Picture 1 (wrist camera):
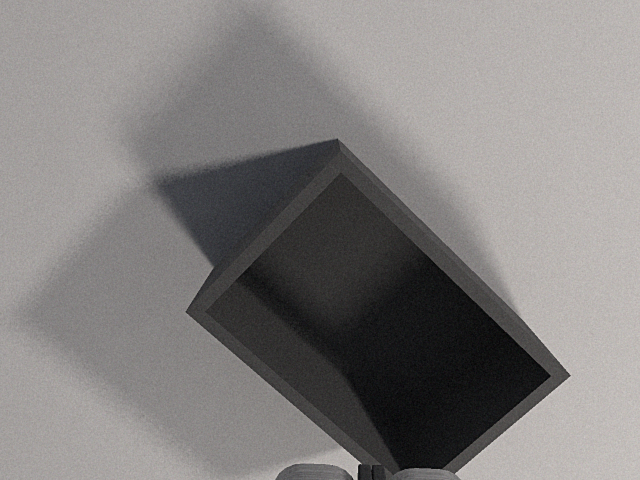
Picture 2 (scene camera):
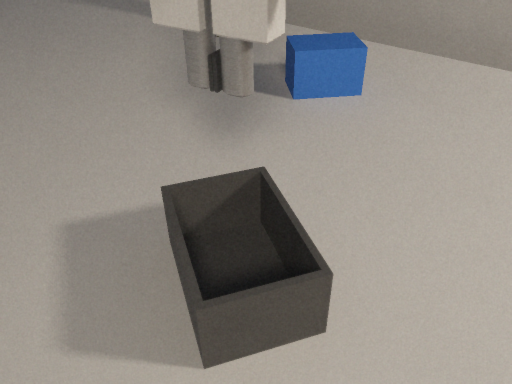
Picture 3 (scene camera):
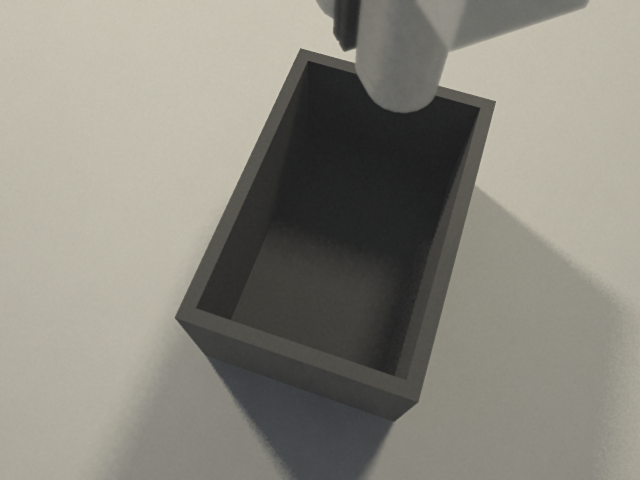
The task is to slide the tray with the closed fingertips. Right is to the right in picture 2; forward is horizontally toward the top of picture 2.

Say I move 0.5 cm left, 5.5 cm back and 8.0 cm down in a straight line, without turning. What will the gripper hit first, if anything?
The tray
